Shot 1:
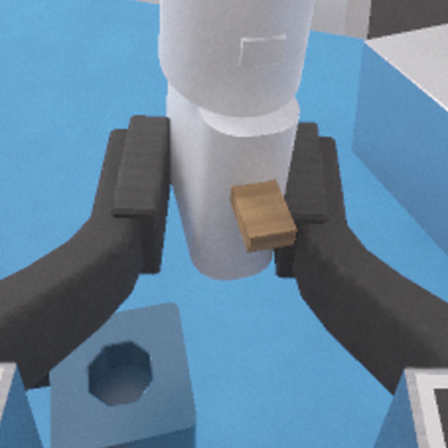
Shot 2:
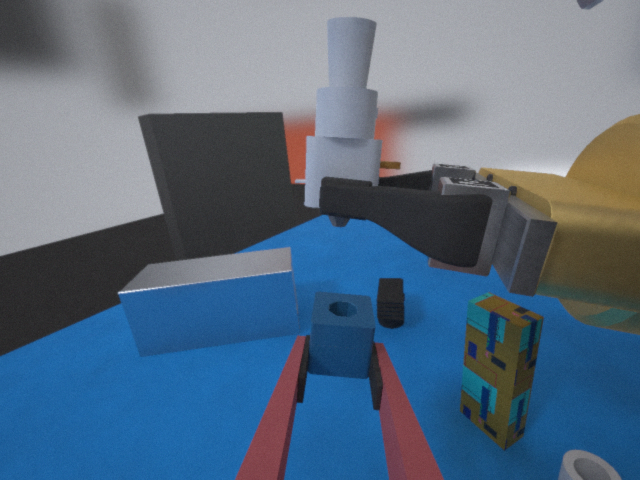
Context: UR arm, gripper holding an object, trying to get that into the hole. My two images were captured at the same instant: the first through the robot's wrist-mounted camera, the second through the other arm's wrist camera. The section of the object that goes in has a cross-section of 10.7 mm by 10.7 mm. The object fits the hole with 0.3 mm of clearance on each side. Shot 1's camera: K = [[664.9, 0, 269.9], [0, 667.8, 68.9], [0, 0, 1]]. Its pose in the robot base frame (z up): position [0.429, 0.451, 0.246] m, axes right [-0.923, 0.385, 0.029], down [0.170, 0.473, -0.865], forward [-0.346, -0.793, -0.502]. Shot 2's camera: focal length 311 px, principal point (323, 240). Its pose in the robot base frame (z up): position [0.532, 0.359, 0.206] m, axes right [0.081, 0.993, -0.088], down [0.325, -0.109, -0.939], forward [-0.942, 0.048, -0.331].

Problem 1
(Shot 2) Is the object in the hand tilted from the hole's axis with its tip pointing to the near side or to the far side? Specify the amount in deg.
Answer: 3 deg to the near side
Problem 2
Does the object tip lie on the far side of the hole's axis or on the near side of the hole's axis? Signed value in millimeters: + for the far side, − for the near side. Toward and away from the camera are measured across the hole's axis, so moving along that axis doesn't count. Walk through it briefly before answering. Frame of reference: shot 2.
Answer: Shot 2: tip at (338, 225), hole at (343, 308)
Shot 1: tip at (212, 234), hole at (120, 372)
Let g be the gap along the axis, d the offset away from shot 2's camera, and s the offset to the right in shot 2
s ≈ -5.0 mm
In shot 2 it looks 34.5 mm out along the axis: 0.85 g + 0.52 d + 0.01 s = 34.5
In shot 1 it looks 17.5 mm across the axis (right is positive): 1.0 d - 0.08 s = 17.5
Solving: g = 30.2 mm, d = 17.1 mm
Final answer: 17.1
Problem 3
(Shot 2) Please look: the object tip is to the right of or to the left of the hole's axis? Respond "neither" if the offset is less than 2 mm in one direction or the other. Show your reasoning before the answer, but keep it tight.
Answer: Tip at (338, 225), hole at (343, 308)
Gap along the axis ≈ 30.1 mm
Pushed straight in, it lands at (333, 287)
Its miss has a component of 11.4 px left
Scale that way ≈ 2.29 px/mm
Offset = 11.4 / 2.29 = 5.0 mm
Final answer: left
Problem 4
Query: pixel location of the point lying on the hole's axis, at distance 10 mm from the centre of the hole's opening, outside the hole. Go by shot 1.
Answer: (116, 343)
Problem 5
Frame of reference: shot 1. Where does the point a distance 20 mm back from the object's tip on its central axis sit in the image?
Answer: (221, 146)
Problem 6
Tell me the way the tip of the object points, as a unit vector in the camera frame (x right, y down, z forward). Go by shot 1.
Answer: [-0.12, 0.80, 0.59]
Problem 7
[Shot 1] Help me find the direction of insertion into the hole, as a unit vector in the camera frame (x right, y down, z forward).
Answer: [-0.07, 0.78, 0.62]
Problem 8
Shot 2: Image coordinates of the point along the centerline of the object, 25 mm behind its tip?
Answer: (342, 166)
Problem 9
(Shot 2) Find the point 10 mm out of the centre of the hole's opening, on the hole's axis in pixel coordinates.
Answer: (345, 286)
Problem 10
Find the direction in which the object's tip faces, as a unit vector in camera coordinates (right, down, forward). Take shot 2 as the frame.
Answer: [-0.05, 0.96, 0.29]
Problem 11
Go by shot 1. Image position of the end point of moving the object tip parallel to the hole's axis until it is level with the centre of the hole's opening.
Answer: (209, 332)
